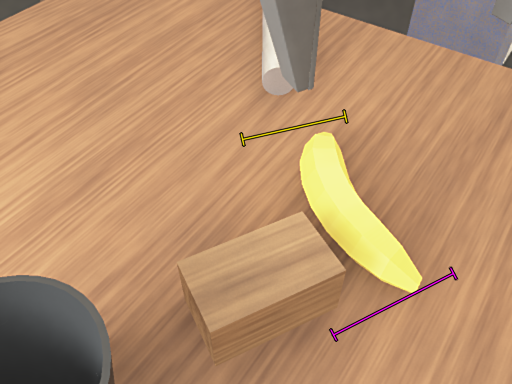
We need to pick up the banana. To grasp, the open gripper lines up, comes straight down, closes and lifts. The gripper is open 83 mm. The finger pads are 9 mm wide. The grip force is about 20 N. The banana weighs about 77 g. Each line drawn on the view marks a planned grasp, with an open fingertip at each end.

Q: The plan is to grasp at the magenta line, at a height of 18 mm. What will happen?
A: The fingers miss it, and close on air.
